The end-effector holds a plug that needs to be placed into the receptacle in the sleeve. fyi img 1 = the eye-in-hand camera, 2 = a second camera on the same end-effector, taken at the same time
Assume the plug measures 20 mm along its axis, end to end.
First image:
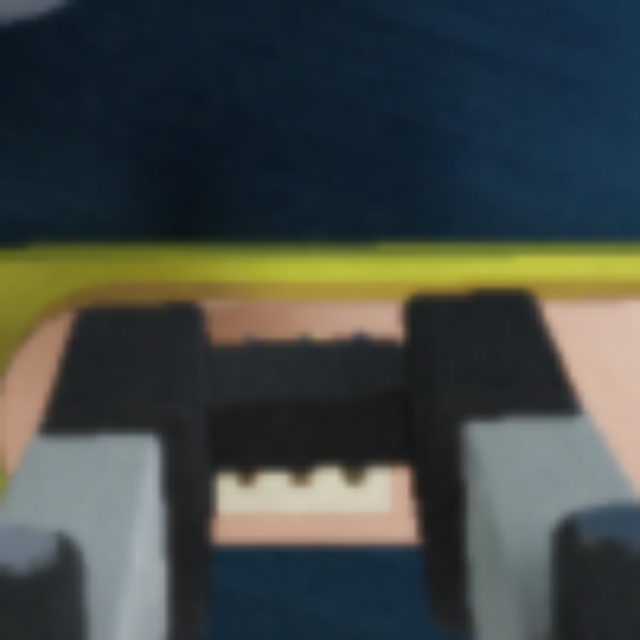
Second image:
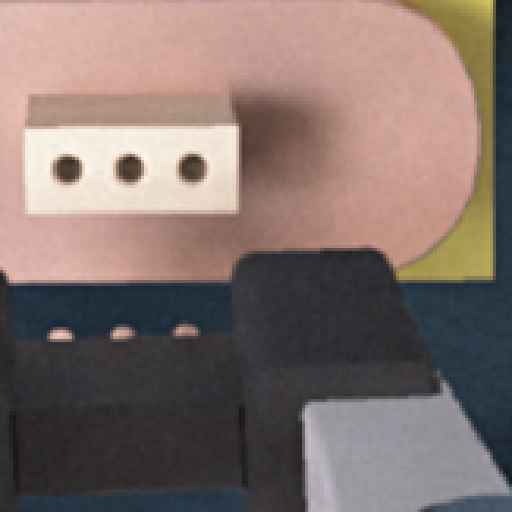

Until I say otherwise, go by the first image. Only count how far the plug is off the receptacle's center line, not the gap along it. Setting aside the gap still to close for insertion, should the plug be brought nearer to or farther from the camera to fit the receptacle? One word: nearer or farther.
farther
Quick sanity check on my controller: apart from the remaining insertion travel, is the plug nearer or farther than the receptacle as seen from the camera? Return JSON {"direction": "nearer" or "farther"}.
{"direction": "nearer"}
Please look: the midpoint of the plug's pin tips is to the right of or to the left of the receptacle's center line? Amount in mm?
right, 1 mm
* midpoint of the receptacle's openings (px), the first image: (298, 475)
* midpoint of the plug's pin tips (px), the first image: (306, 342)
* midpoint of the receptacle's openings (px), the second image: (131, 169)
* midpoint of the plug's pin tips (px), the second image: (123, 339)
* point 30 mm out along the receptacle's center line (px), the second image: (141, 313)
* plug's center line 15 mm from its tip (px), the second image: (127, 421)
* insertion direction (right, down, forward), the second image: [0.04, -0.11, 0.99]
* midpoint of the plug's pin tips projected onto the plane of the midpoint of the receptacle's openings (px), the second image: (123, 332)
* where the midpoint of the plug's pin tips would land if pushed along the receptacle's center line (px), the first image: (305, 336)
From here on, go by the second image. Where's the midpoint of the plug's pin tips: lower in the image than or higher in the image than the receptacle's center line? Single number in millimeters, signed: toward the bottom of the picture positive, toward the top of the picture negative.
9
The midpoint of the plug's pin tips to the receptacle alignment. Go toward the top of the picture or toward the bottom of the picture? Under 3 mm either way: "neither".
up
